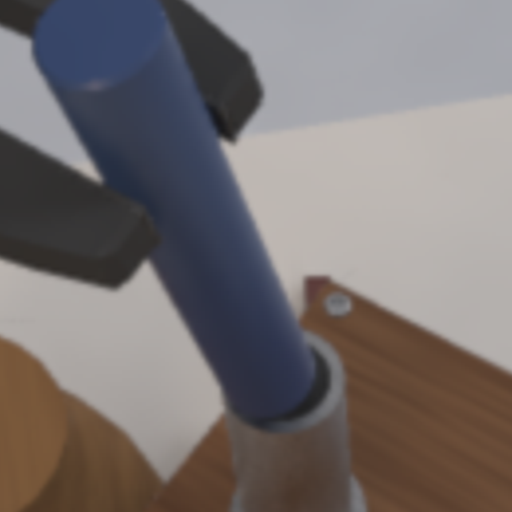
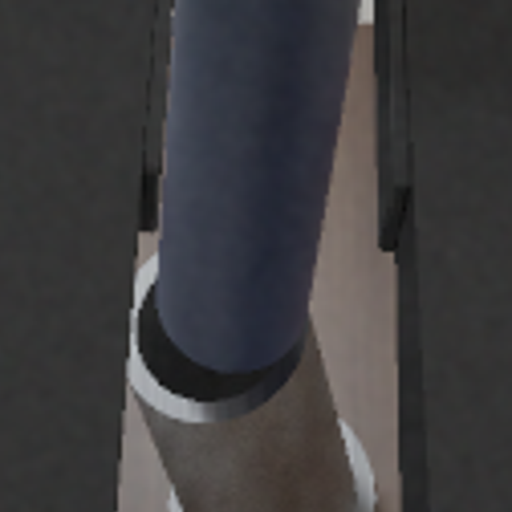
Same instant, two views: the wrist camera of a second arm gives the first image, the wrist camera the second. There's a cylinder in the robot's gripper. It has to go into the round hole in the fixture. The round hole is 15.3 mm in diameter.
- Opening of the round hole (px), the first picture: [281, 378]
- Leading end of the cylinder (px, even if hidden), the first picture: [267, 372]
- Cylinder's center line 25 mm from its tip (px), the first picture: [231, 299]
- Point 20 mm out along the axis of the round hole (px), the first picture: [271, 300]
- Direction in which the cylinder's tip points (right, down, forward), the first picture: [0.26, 0.58, 0.77]
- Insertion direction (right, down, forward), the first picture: [0.13, 0.72, 0.68]
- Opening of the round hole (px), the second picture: [211, 323]
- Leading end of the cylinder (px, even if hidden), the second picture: [232, 299]
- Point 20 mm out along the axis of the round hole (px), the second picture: [176, 217]
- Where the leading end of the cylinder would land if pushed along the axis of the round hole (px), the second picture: [239, 324]
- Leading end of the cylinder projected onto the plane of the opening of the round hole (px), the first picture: [270, 391]
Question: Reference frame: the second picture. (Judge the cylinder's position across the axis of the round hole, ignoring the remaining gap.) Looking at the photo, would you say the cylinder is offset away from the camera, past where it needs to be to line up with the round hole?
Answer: No
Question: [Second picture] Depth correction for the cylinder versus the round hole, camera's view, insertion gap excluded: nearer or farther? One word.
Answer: farther
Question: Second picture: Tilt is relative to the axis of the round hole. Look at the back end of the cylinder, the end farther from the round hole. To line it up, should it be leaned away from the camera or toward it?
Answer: Away
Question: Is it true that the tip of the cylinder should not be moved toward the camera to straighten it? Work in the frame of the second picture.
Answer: No
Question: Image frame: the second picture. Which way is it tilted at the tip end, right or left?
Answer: left
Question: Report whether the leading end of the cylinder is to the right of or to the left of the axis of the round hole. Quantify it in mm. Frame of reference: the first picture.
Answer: 2.0 mm left
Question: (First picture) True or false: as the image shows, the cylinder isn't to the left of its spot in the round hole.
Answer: False
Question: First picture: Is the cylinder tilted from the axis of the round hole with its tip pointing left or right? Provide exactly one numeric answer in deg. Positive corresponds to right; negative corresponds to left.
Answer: 8
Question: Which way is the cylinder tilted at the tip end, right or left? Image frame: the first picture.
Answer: Right
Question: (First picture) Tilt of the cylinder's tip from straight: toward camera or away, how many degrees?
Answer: Away, 9°
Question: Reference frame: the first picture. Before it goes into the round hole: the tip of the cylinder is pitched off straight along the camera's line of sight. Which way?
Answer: Away from the lens
